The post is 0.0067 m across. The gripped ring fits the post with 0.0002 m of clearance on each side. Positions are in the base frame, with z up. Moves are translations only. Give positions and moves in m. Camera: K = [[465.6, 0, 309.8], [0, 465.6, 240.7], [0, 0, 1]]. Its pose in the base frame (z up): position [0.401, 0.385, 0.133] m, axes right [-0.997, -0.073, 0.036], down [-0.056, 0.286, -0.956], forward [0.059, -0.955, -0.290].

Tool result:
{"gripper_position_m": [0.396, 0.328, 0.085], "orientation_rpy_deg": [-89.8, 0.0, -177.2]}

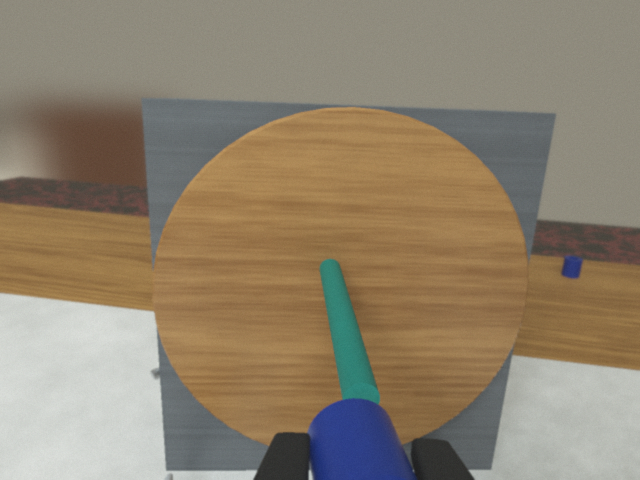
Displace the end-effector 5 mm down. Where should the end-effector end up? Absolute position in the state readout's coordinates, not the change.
[0.396, 0.328, 0.080]
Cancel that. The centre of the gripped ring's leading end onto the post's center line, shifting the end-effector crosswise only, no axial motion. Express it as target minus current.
[-0.003, 0.000, -0.001]
